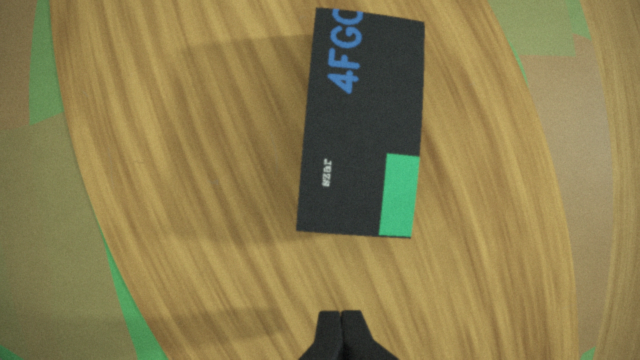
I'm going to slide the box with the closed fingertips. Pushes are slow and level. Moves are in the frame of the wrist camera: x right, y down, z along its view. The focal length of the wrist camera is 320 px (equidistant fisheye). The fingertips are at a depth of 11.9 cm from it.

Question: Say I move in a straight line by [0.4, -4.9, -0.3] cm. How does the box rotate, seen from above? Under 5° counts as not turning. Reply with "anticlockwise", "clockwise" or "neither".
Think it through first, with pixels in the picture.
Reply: The push goes from [339, 323] to [353, 202].
In the picture, it goes mostly up.
The center of mass is at [359, 123].
The push's line passes through the center of mass.
Pushing up, through the center of mass, slides it with almost no turn.
Answer: neither
